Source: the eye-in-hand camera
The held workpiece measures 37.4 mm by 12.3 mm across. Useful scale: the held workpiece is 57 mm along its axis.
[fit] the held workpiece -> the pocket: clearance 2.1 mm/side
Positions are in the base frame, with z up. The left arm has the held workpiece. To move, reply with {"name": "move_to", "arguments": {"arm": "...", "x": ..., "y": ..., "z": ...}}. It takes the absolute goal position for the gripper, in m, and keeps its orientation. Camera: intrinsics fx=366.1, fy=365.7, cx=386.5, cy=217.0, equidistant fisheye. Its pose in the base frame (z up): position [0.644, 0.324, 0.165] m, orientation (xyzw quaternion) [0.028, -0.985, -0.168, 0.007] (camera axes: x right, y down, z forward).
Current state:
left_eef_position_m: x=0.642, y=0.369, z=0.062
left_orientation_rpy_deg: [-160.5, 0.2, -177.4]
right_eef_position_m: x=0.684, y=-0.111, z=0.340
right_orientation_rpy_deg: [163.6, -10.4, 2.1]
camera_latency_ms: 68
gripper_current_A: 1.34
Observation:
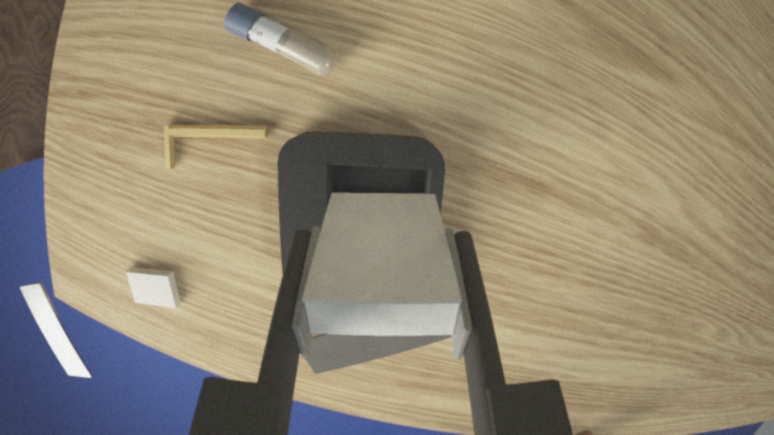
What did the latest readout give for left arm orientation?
[-160.5, 0.2, -177.4]
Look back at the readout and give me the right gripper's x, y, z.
x=0.684, y=-0.111, z=0.340
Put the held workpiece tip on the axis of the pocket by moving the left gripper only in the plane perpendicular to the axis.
{"name": "move_to", "arguments": {"arm": "left", "x": 0.644, "y": 0.367, "z": 0.062}}
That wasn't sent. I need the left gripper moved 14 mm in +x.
{"name": "move_to", "arguments": {"arm": "left", "x": 0.656, "y": 0.369, "z": 0.062}}
